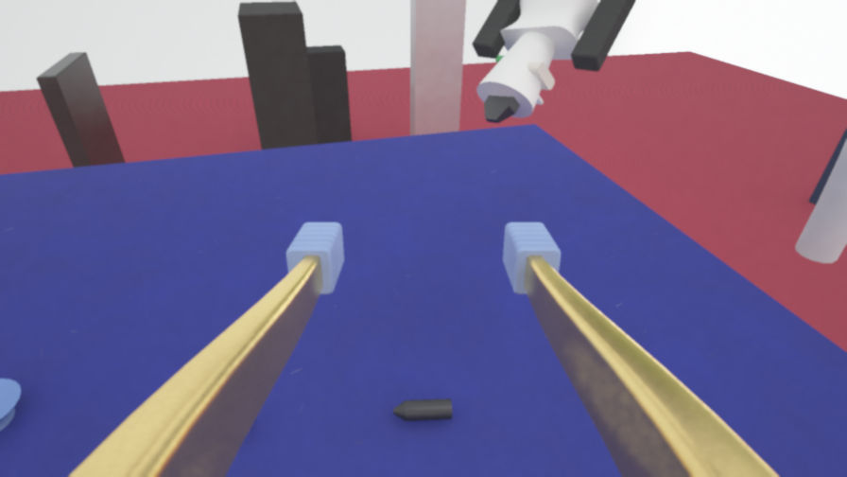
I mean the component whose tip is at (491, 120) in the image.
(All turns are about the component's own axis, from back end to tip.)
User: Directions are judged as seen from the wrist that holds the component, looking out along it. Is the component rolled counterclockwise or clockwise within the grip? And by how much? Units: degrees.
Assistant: 12° clockwise
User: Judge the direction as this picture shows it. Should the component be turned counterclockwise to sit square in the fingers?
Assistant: no
